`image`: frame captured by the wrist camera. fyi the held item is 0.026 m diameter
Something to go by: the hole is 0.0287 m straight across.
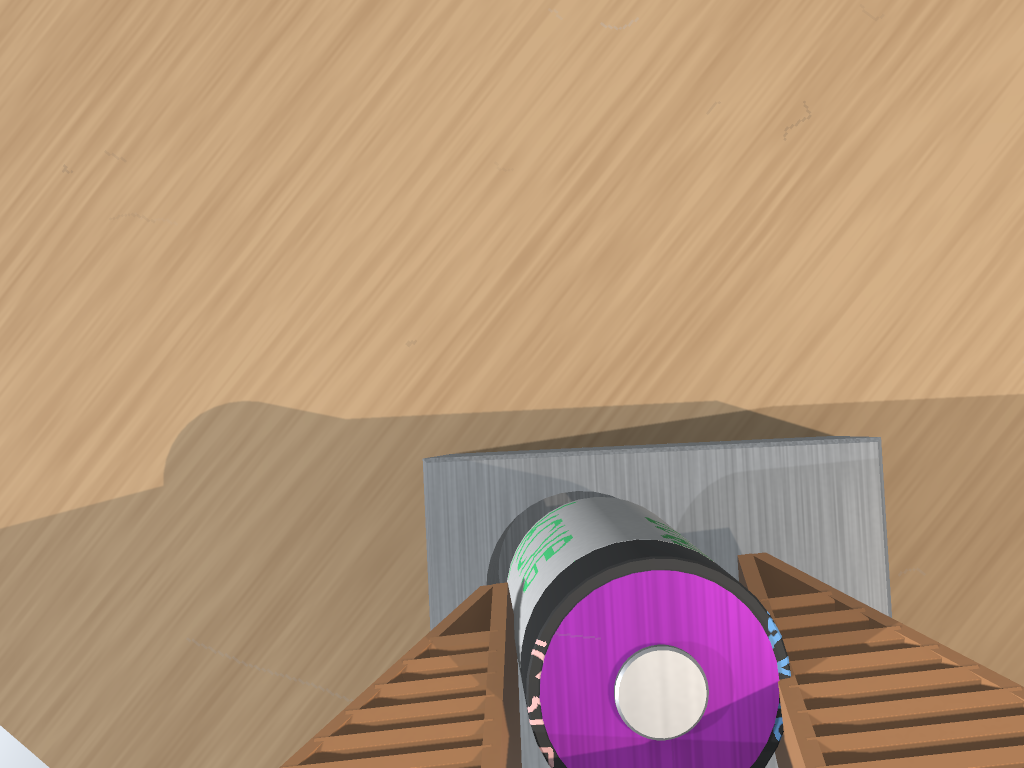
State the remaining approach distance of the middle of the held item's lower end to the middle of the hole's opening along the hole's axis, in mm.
Hard to tell when looking along the axis: roughly 0 to 16 mm. A look from the side would help.
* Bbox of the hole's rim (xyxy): [486, 491, 678, 684]
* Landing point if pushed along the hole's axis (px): [600, 579]
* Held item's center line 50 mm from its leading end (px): [660, 690]
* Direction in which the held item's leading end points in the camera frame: [-0.04, -0.02, 1.00]

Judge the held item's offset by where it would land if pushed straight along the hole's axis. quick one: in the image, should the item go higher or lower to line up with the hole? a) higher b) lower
b

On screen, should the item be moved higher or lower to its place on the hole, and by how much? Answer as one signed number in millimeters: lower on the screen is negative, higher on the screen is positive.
-1.3 mm
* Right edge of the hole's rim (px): [679, 588]
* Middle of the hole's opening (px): [582, 587]

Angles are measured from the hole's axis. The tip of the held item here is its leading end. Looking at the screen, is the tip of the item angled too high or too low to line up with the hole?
Too high

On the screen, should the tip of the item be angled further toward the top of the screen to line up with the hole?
No
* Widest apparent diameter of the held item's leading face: 187 px
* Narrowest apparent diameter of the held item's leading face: 184 px
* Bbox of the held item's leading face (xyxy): [506, 496, 692, 682]
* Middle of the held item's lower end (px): [600, 590]
